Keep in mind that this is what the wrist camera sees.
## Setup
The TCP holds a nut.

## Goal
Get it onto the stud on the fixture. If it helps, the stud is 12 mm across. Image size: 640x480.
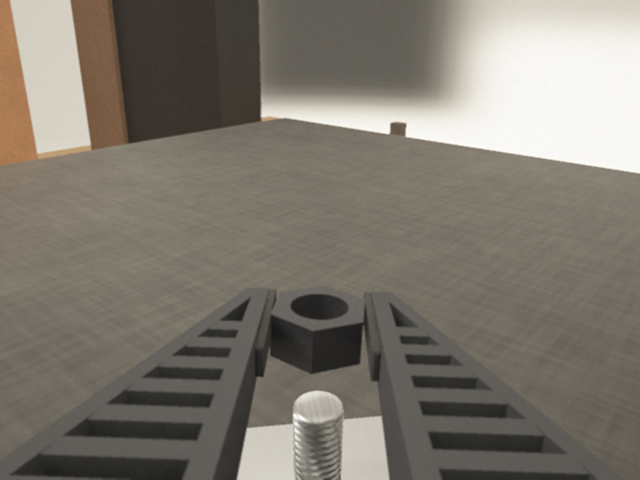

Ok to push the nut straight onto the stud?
Not yet. Swing the nut's top 2 deg closer to the camera, pivoting on its bottom. Then push it straight on.

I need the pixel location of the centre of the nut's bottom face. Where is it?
[317, 347]

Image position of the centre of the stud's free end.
[318, 405]

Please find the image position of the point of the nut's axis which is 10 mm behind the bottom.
[319, 307]

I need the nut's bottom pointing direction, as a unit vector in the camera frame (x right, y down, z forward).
[-0.04, 0.94, 0.33]

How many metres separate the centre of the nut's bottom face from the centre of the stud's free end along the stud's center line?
0.0157 m

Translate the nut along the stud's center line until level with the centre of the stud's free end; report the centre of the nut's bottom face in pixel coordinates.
[316, 405]

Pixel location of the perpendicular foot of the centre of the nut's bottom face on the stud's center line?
[319, 347]
